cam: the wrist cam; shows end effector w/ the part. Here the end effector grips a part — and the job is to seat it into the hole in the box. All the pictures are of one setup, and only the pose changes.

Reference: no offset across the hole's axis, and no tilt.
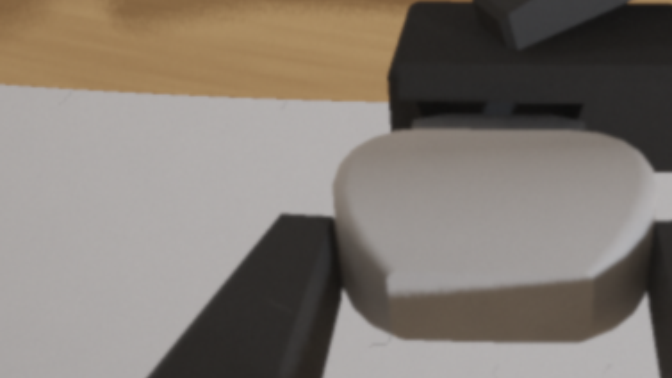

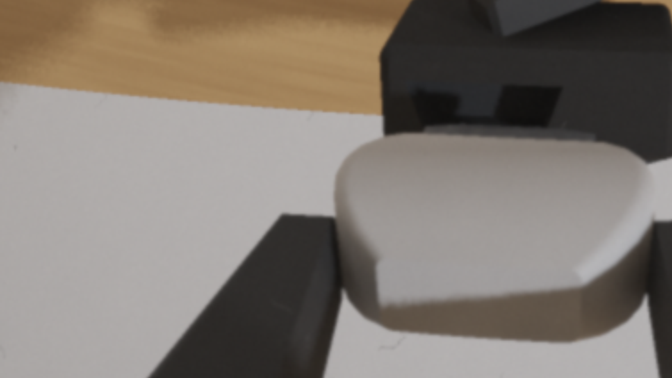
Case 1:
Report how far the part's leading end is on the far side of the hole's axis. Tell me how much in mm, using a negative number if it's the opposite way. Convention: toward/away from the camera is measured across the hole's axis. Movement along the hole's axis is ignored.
1

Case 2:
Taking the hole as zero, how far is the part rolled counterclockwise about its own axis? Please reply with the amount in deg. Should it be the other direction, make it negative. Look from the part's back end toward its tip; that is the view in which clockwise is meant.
0
